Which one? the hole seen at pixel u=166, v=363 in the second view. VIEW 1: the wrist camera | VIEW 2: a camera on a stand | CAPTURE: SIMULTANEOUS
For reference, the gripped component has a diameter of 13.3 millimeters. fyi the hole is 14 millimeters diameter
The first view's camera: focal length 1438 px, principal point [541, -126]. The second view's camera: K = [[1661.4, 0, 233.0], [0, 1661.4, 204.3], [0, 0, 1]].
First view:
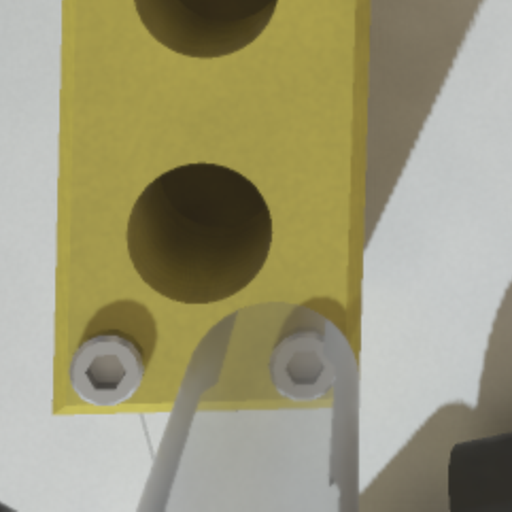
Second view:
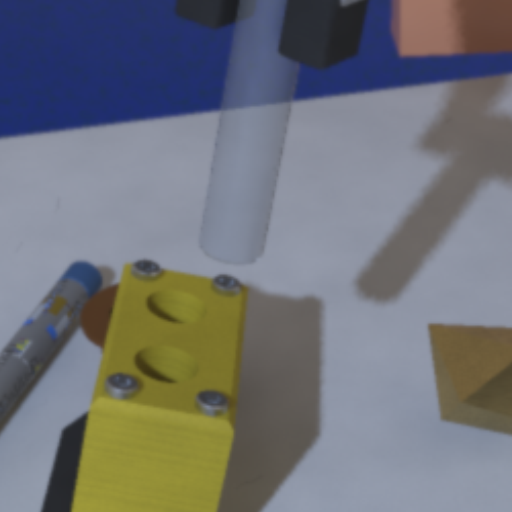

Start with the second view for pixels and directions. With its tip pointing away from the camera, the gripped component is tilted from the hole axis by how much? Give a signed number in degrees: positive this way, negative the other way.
-1.5
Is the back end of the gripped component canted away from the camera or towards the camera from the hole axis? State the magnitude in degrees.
Away, 1.5°
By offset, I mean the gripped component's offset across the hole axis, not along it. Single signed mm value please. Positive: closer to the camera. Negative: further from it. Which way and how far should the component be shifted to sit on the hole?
-2.8
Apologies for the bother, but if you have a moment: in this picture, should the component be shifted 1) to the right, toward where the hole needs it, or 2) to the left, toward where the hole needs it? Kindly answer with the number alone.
2
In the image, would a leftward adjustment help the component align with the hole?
Yes
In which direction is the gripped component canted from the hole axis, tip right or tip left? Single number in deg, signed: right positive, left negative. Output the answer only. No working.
+1.4
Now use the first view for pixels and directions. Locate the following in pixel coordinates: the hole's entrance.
[200, 233]
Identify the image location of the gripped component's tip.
[273, 383]
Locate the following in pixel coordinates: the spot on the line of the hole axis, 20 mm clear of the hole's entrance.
[179, 299]
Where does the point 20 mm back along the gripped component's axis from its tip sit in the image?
[253, 495]
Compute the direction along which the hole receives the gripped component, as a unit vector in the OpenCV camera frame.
[-0.15, -0.03, 0.99]
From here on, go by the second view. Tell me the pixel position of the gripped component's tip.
[230, 250]
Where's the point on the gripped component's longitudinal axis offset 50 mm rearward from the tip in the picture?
[272, 20]
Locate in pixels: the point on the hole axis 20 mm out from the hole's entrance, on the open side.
[182, 284]
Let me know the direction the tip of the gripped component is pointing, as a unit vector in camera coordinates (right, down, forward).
[-0.16, 0.89, 0.43]
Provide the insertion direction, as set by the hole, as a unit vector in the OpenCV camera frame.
[-0.18, 0.87, 0.45]
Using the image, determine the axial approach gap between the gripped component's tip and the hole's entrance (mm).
31.5 mm
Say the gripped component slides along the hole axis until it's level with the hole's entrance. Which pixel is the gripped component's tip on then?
[203, 378]
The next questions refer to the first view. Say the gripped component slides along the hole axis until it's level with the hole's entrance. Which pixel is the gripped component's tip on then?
[285, 262]
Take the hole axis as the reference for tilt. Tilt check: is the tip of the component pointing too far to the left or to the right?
right
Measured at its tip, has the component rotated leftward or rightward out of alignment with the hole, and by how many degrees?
Rightward, 1.6°
